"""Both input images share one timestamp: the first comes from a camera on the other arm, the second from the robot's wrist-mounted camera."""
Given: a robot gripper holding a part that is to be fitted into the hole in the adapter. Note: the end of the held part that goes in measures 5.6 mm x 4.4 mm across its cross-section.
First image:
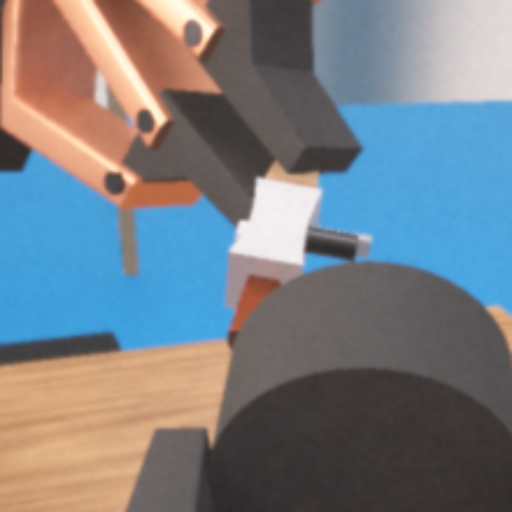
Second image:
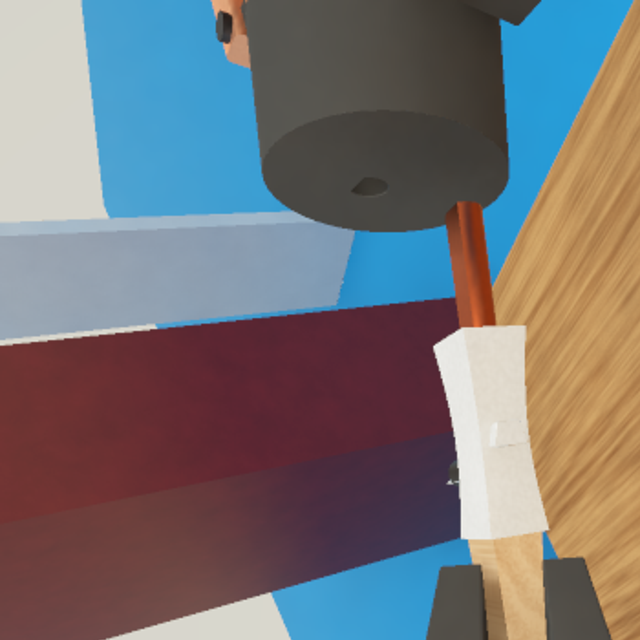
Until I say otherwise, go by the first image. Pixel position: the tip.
[246, 341]
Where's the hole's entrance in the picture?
[396, 374]
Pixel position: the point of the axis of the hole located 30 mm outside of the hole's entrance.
[398, 249]
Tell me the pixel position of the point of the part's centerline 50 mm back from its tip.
[291, 196]
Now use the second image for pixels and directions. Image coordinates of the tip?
[461, 208]
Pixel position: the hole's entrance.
[368, 187]
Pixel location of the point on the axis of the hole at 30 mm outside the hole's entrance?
[386, 388]
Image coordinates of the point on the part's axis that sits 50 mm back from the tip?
[508, 572]
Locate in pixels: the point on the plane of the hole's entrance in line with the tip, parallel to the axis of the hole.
[455, 124]
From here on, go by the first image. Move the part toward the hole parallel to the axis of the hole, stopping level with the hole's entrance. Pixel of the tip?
[236, 390]
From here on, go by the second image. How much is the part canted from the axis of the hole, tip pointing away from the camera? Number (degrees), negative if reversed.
-5
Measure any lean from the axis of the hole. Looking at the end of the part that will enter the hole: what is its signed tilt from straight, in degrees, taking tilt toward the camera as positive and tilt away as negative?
5°
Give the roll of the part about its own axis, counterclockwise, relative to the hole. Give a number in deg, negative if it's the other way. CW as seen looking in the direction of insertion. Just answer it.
10
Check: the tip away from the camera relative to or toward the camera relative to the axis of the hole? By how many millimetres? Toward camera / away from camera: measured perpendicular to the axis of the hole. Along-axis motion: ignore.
Toward, 16.8 mm
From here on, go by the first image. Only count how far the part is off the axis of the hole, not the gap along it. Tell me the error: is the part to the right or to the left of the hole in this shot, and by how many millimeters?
To the left, 20.5 millimeters
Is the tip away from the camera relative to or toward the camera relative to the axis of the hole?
Away
